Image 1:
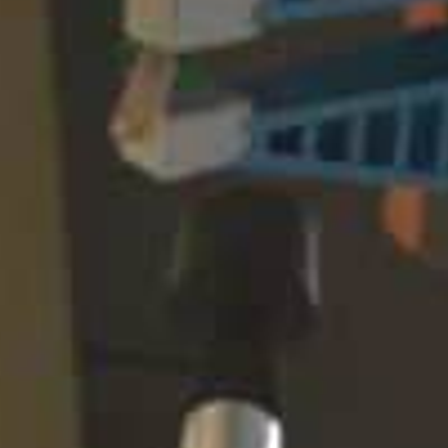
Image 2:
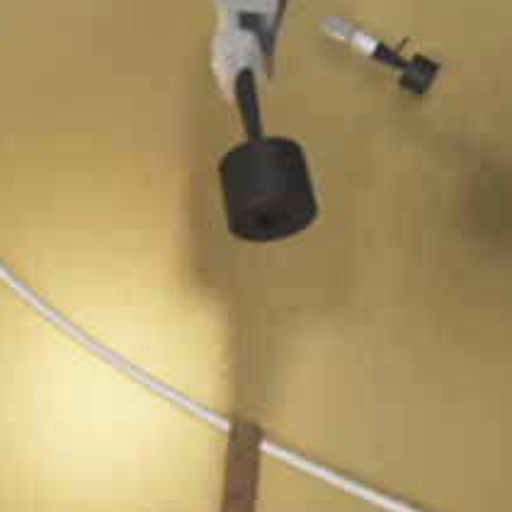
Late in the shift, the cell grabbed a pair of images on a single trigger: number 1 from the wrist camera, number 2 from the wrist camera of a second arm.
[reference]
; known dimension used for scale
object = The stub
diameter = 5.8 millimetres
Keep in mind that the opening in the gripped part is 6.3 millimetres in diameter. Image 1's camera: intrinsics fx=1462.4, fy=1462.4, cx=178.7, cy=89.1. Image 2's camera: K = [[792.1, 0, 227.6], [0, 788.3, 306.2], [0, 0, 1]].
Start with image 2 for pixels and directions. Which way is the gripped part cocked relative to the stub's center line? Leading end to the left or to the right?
right
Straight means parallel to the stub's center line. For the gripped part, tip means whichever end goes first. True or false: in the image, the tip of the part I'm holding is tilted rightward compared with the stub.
True
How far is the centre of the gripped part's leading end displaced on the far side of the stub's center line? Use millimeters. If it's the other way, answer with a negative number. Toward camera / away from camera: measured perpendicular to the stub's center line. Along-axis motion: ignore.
-17
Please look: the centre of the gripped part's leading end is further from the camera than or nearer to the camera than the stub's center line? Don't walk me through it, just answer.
nearer
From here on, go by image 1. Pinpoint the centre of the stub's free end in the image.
(133, 131)
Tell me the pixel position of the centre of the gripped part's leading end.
(247, 236)
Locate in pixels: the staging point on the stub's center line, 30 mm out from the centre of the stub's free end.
(99, 229)
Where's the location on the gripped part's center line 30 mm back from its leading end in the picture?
(230, 445)
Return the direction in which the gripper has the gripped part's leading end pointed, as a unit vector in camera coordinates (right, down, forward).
[0.09, -0.58, 0.81]
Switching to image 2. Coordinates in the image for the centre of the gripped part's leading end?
(273, 220)
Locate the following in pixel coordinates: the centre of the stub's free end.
(246, 423)
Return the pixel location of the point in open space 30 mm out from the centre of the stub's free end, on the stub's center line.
(260, 269)
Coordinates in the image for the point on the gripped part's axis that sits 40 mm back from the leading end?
(233, 39)
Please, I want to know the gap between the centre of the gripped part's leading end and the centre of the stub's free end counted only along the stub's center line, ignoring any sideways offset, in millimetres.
31 mm
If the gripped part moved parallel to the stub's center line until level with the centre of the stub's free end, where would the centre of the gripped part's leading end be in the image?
(257, 393)
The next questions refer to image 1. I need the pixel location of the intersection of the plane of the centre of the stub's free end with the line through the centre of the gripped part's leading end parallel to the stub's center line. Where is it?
(260, 134)
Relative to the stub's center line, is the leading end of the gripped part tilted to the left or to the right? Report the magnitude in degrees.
left, 3°
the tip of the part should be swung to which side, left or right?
right
